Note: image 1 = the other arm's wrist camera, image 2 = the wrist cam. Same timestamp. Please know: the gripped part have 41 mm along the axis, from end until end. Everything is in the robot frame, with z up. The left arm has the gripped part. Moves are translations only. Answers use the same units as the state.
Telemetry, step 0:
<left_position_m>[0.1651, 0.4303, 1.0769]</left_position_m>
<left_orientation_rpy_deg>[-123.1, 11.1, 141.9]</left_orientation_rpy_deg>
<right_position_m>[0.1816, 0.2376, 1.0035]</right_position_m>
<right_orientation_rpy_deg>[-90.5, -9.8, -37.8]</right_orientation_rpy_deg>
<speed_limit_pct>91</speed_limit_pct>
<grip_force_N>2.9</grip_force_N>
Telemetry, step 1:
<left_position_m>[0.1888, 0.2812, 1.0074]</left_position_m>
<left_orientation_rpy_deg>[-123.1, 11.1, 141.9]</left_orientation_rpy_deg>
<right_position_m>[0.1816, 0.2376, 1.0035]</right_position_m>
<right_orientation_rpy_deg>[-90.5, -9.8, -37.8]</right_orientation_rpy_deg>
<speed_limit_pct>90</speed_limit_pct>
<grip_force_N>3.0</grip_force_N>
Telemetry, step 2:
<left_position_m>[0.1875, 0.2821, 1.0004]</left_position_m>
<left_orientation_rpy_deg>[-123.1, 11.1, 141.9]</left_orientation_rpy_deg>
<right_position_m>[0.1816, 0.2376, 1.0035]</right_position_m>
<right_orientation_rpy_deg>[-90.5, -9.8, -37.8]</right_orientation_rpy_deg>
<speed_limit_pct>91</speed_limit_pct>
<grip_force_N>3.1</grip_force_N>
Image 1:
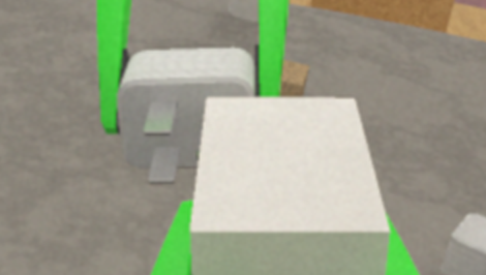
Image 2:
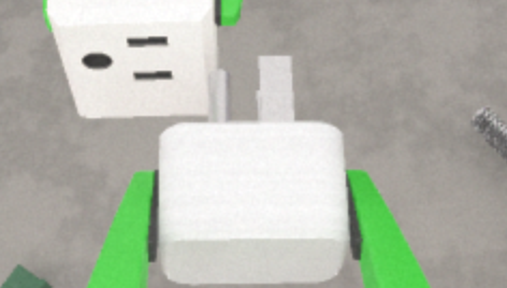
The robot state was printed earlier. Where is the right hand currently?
[0.1816, 0.2376, 1.0035]
